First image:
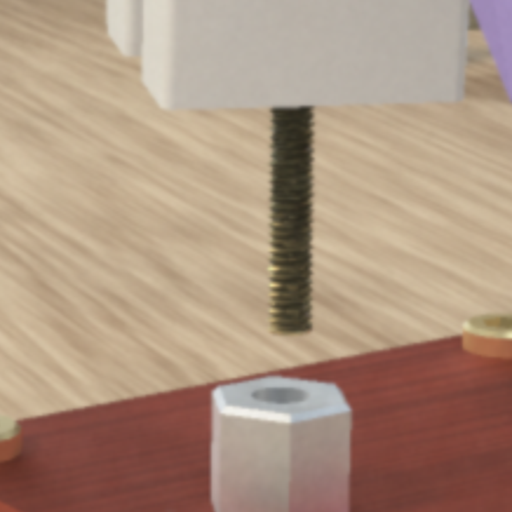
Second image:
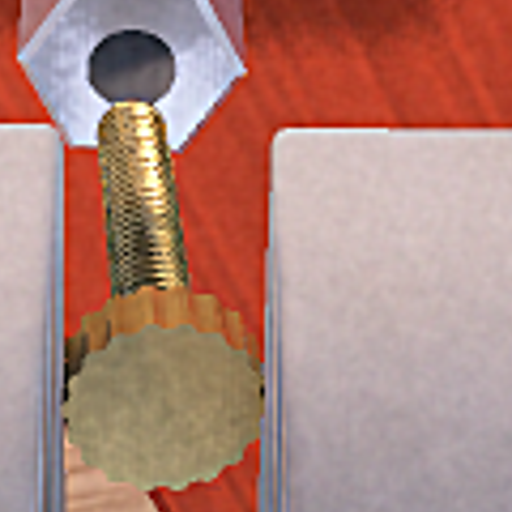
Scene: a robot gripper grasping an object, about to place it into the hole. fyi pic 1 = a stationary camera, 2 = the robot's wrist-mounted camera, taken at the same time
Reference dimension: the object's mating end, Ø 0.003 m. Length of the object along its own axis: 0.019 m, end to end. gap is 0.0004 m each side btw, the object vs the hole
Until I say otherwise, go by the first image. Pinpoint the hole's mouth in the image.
(281, 395)
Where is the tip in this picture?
(289, 331)
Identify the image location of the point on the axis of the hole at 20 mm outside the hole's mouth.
(287, 90)
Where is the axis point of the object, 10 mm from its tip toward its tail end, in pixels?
(291, 178)
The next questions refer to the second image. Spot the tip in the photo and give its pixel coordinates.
(131, 130)
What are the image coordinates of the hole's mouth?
(131, 69)
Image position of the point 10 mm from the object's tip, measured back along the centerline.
(147, 263)
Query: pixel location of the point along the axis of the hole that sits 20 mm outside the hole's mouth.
(130, 338)
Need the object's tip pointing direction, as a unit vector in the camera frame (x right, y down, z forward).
[-0.09, -0.49, 0.87]
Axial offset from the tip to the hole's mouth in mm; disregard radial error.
4.3 mm
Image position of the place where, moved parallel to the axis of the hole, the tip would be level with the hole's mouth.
(131, 79)
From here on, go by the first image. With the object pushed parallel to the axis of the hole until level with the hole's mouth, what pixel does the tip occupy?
(288, 394)
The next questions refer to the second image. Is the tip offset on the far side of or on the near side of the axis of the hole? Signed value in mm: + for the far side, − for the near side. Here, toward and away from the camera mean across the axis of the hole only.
0.5
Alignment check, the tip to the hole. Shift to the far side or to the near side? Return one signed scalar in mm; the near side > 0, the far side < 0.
0.5
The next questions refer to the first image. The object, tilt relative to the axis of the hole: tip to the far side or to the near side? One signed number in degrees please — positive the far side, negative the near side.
-3.5
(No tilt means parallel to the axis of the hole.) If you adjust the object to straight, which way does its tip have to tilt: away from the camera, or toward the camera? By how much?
Away from the camera, 3.5 degrees
